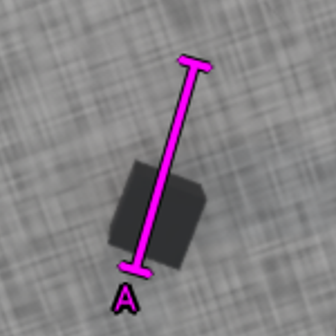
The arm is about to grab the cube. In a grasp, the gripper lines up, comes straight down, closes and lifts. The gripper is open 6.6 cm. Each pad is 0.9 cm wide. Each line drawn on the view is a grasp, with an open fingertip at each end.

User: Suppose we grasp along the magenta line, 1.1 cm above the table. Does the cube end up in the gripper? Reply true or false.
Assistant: true
